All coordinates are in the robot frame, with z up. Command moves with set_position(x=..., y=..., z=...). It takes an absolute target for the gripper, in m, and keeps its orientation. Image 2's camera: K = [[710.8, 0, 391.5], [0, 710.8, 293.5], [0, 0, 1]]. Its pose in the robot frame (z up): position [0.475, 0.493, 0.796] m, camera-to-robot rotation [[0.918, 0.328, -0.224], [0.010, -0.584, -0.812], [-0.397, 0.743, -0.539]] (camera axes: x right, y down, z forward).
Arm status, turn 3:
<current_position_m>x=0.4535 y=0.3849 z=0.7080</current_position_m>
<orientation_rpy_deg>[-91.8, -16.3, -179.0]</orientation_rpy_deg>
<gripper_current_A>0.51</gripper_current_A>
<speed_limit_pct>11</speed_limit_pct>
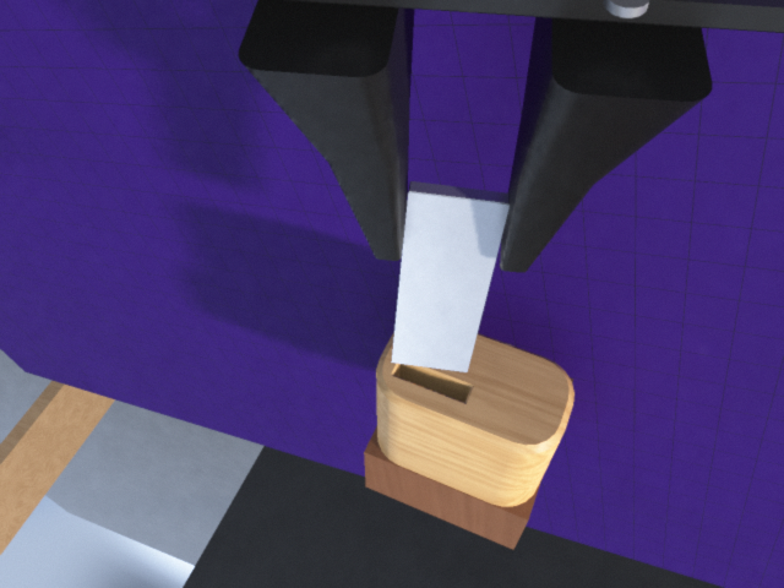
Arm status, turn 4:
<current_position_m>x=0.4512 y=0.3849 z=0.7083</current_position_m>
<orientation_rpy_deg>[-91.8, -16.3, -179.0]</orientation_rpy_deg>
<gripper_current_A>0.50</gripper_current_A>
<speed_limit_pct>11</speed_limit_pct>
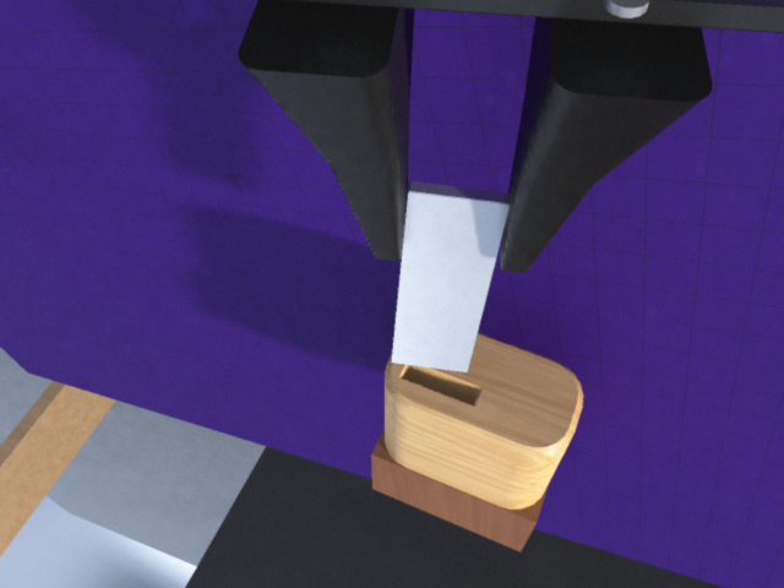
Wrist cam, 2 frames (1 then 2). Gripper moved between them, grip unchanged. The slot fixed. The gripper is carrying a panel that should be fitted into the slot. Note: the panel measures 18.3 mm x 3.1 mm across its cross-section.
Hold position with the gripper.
set_position(x=0.4512, y=0.3849, z=0.7083)

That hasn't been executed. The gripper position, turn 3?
x=0.4535 y=0.3849 z=0.7080

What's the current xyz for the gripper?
x=0.4512 y=0.3849 z=0.7083
